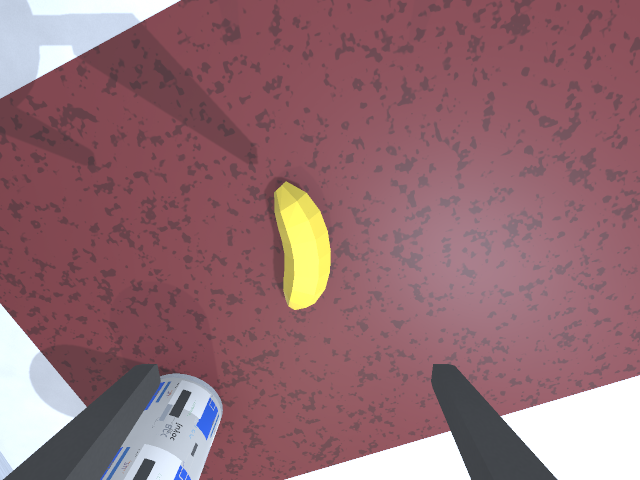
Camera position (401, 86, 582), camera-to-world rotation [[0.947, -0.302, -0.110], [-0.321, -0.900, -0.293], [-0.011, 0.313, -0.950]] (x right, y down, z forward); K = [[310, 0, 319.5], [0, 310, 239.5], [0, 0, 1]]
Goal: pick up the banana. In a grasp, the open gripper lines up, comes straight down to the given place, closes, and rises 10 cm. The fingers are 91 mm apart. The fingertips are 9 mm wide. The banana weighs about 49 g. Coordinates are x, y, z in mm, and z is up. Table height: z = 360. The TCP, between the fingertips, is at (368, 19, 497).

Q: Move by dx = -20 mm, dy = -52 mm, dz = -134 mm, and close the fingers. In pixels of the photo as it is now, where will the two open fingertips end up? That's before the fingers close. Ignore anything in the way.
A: (251, 308) and (365, 308)

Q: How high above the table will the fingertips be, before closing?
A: 3 mm

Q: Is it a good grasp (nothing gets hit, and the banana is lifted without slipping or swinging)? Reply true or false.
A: false

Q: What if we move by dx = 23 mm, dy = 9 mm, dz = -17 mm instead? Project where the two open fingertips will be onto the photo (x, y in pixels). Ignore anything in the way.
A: (226, 305) and (474, 304)

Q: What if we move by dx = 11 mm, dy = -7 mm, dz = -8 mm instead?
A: (207, 363) and (460, 363)

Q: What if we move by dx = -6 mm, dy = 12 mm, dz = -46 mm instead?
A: (184, 284) and (380, 283)
